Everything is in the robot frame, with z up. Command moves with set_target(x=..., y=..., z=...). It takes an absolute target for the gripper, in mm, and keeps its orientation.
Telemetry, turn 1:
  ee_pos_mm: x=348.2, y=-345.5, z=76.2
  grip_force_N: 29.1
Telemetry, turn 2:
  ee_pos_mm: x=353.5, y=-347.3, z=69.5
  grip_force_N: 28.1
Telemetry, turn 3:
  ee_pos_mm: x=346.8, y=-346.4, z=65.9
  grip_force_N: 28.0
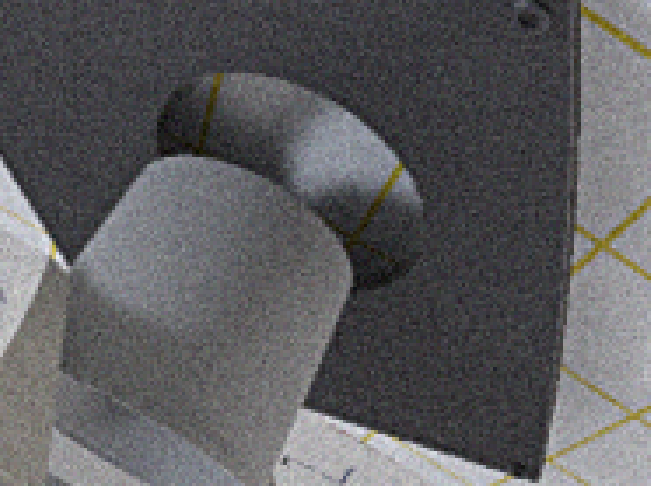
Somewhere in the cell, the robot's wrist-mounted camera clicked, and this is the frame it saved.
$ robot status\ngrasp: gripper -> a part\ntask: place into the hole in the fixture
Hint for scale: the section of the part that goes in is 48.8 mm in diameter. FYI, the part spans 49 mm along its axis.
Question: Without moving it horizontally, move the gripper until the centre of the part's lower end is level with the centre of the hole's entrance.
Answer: set_target(x=346.8, y=-346.4, z=63.7)
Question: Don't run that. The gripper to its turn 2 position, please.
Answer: set_target(x=353.5, y=-347.3, z=69.5)
